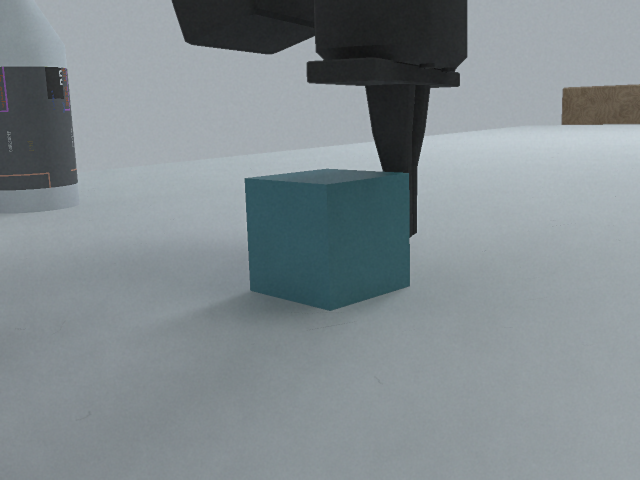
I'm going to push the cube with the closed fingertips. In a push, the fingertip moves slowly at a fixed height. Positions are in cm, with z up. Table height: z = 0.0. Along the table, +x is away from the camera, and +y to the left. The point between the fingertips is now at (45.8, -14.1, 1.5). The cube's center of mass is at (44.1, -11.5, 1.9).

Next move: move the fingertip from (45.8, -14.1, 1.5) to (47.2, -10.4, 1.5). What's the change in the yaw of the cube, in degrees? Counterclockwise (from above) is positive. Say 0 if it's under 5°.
21
